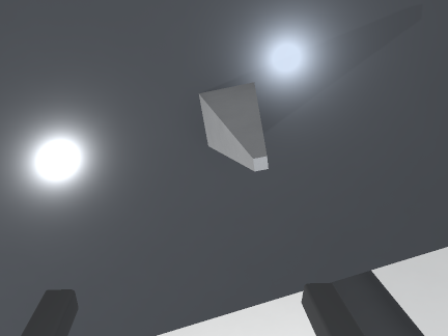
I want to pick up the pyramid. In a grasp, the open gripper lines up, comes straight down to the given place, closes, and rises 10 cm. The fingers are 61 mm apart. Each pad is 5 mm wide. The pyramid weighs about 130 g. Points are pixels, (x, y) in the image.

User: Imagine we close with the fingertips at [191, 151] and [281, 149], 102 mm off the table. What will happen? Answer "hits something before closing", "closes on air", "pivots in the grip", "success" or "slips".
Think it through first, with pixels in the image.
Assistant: Way in: clear.
The fingers overlap it by 29 mm from their tips.
Width at the pads: 19 mm
Once gripped, the pads press on it about 15° from head-on.
Weight: about 130 g
Center of mass: [236, 125], 2 mm horizontally from the middle of where it's gripped
The pads can hold that.
Answer: success
